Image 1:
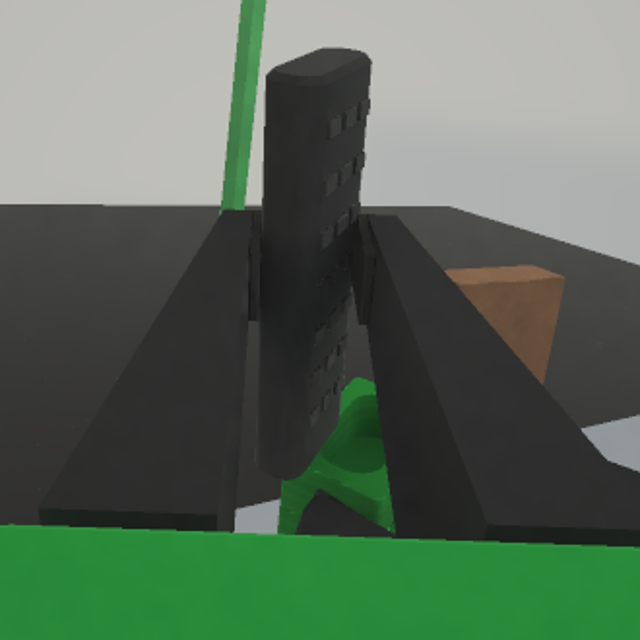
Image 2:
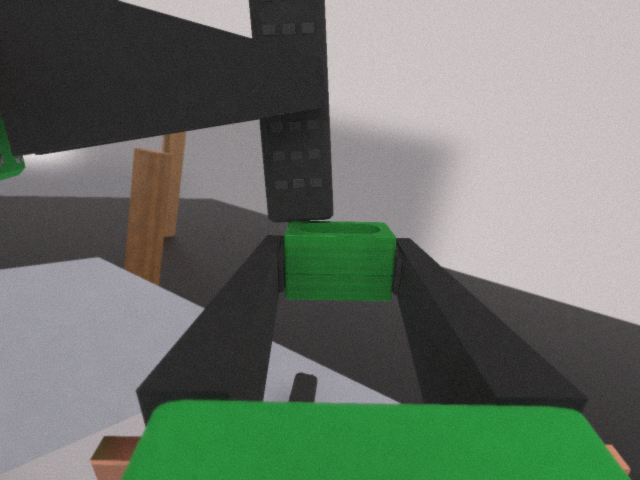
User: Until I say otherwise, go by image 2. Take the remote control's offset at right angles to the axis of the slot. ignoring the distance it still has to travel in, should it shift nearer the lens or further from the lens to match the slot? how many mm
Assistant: nearer the lens, 12.3 mm
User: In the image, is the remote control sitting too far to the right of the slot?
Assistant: No
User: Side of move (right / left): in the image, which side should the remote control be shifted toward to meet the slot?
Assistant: Right
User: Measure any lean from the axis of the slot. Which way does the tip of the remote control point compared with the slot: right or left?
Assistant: Right
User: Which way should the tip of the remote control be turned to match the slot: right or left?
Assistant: Left
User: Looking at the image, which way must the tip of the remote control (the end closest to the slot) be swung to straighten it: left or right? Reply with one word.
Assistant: left
